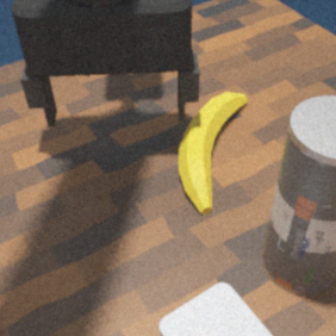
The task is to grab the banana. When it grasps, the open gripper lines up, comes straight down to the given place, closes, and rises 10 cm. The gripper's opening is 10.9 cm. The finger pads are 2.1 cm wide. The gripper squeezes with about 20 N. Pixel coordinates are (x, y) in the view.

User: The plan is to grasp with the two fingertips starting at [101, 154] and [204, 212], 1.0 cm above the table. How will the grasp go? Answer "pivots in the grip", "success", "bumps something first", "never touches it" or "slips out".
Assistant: slips out
